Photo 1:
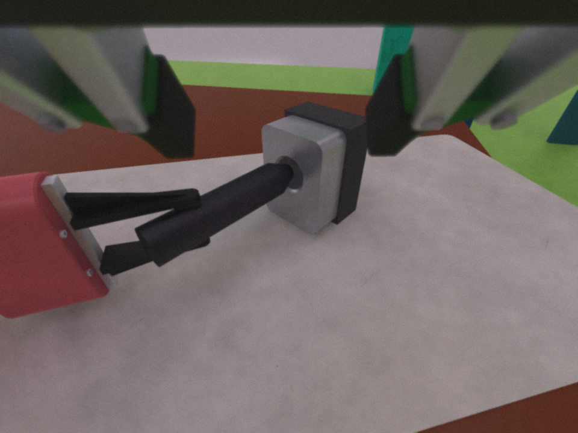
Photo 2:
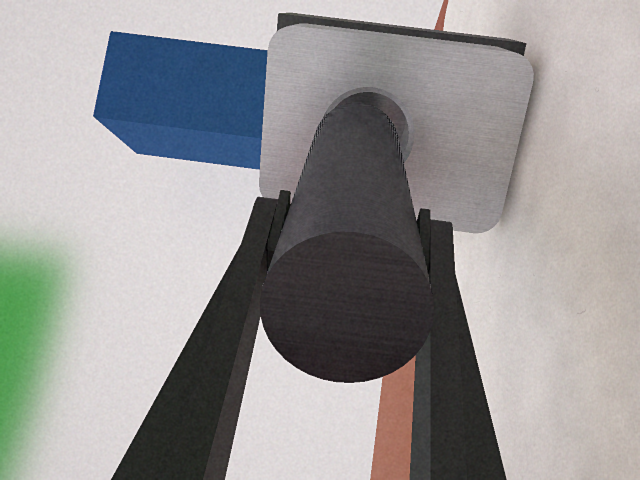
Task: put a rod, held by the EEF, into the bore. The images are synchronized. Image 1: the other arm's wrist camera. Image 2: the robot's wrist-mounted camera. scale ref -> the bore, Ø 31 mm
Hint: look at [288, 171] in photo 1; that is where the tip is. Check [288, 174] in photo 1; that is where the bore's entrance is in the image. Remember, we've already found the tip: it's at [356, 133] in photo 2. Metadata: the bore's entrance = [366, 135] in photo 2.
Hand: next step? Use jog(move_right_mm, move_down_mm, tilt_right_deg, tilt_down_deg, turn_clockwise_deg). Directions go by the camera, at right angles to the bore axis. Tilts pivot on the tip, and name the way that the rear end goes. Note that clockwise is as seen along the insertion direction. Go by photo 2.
jog(3.7, 0.8, -1, -2, 0)
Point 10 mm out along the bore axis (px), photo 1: [280, 178]
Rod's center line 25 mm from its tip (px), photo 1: [267, 182]
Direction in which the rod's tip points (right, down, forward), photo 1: [0.70, -0.47, 0.54]
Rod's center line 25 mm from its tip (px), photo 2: [355, 151]
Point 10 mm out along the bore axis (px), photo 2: [366, 141]
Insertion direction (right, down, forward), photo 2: [0.08, -0.37, 0.92]
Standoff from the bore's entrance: 1.0 mm
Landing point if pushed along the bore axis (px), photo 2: [356, 133]
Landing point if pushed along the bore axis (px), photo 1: [289, 170]
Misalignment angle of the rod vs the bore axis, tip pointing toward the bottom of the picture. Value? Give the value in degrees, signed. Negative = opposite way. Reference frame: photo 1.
-0.2
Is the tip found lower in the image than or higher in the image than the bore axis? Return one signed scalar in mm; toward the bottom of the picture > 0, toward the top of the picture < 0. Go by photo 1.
-2.7
